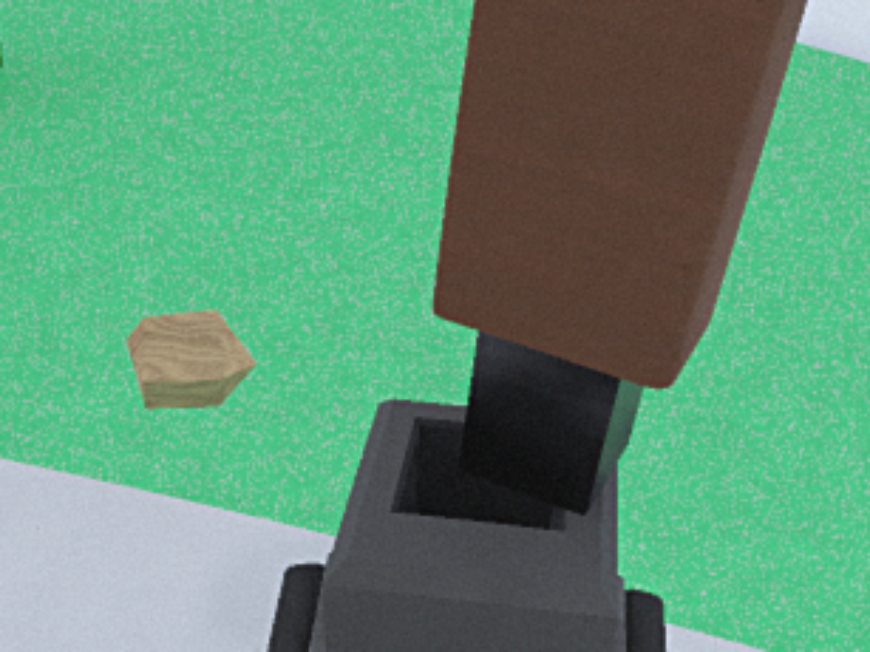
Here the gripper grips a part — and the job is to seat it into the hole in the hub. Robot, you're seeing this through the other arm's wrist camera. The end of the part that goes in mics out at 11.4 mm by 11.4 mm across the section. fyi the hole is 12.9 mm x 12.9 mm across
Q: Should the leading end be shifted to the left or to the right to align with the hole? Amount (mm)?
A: left, 5 mm

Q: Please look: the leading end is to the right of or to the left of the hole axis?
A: right

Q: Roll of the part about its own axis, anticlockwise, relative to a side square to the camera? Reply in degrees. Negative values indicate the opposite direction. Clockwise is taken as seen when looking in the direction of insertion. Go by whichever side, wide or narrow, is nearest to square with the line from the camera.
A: -14

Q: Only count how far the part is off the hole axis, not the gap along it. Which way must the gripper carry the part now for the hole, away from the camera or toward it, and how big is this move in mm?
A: Toward the camera, 2 mm.

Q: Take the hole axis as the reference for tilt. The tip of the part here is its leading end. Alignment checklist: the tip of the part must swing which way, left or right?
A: right

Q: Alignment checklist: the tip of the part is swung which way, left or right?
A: left

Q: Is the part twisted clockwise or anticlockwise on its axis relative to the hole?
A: clockwise

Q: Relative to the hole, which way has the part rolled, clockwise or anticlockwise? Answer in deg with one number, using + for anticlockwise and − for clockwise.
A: -18
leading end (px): (545, 460)
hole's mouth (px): (485, 470)
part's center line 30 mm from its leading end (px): (617, 128)
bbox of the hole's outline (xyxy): [397, 420, 564, 527]
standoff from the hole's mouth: 0 mm
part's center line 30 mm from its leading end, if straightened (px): (597, 123)
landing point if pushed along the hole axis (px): (544, 463)
